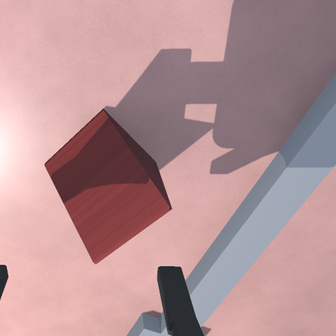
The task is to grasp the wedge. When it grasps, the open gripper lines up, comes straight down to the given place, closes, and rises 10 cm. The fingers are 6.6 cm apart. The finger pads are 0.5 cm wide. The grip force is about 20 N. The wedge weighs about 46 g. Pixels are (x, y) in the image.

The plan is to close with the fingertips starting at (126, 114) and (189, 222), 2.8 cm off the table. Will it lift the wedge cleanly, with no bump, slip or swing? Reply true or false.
false
